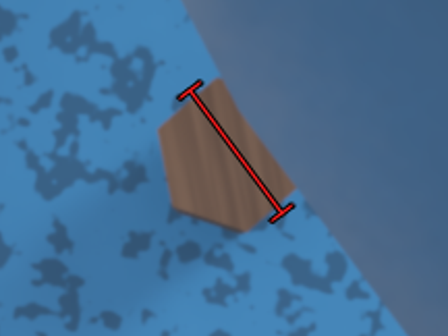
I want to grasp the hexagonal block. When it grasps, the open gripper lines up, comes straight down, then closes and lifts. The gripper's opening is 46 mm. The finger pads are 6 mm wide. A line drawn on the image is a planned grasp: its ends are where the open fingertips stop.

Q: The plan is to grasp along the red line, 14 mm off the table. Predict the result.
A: It's held firmly, and lifts cleanly.
